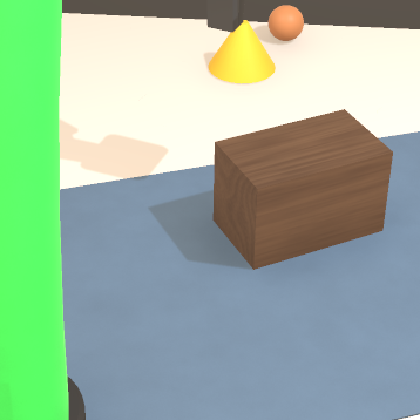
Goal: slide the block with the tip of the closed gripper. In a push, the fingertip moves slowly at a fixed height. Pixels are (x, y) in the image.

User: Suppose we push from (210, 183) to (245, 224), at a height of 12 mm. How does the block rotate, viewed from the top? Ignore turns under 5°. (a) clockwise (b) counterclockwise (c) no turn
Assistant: b
